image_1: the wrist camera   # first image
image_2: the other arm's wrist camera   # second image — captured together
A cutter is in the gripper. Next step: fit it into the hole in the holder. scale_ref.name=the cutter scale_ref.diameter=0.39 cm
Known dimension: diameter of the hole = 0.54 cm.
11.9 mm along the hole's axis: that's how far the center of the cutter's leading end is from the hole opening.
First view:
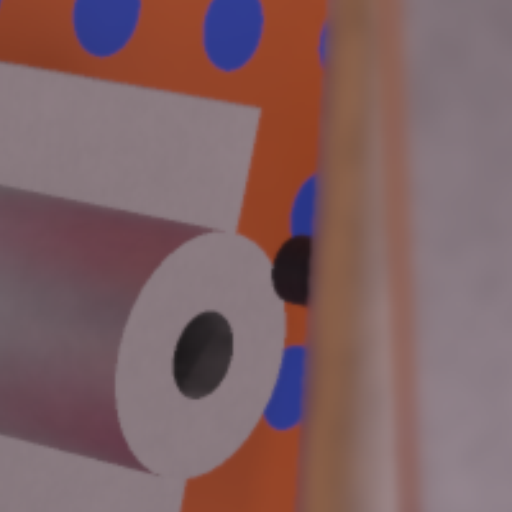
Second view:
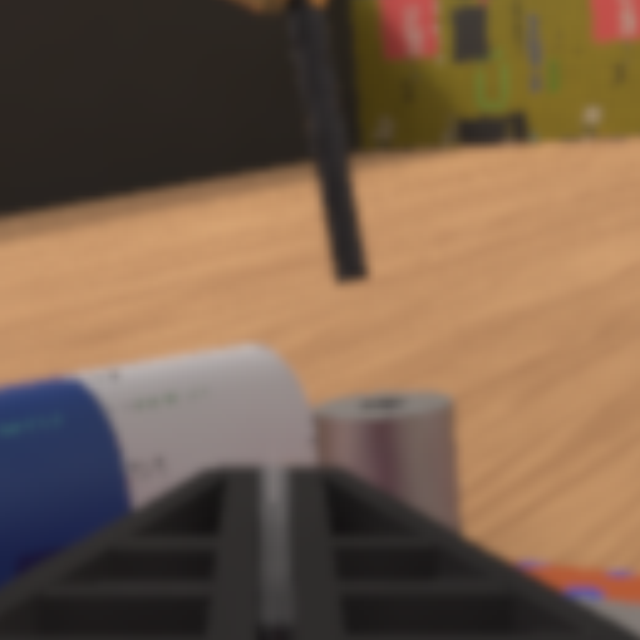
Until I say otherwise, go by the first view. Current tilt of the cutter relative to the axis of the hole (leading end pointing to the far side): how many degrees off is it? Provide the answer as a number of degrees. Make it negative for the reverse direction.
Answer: 8
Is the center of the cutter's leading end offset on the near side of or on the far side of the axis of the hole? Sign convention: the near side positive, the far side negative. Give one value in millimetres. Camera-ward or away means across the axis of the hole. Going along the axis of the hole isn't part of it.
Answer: 8.8
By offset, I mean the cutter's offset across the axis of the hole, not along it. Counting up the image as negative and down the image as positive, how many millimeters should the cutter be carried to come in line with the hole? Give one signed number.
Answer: +5.9 mm
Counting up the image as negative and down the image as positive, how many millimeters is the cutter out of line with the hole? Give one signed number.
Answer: -5.9 mm
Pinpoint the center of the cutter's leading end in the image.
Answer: (293, 268)
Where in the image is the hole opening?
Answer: (203, 355)
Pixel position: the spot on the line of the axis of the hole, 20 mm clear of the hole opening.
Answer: (472, 417)
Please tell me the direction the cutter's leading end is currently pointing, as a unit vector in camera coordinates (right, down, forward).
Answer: [-0.81, -0.07, 0.59]
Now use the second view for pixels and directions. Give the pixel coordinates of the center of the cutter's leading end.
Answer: (352, 282)
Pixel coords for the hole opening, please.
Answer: (383, 404)
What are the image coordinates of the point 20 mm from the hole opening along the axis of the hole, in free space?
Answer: (369, 213)
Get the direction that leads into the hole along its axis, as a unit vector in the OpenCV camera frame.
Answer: [0.08, 0.97, 0.24]
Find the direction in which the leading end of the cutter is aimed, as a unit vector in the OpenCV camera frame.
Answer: [0.18, 0.97, 0.13]
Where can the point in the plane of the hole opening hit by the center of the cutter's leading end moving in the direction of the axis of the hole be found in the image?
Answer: (360, 388)
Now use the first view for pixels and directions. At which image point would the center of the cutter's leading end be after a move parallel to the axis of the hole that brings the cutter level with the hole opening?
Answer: (133, 234)
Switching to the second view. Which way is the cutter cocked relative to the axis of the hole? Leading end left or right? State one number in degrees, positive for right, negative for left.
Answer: 6
